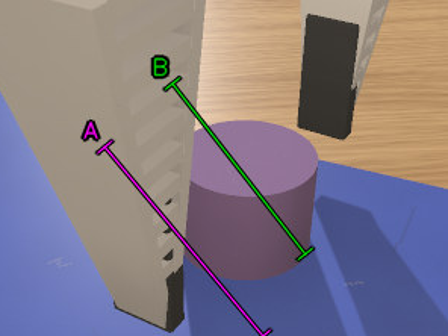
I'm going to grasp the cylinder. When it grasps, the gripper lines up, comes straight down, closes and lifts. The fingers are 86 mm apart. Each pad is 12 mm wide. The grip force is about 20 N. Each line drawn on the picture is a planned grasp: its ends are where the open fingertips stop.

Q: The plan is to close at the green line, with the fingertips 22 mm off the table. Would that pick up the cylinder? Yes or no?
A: Yes
